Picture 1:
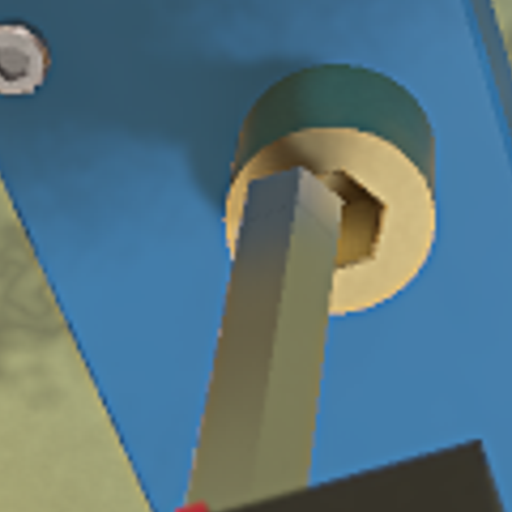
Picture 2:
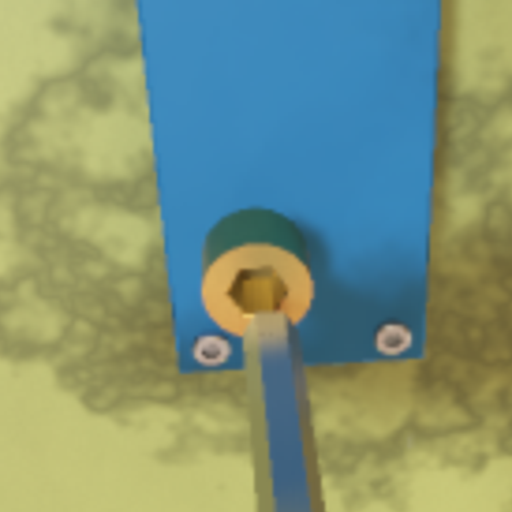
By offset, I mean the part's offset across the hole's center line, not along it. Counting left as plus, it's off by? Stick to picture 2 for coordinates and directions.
-1.4 mm
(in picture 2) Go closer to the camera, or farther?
Closer.
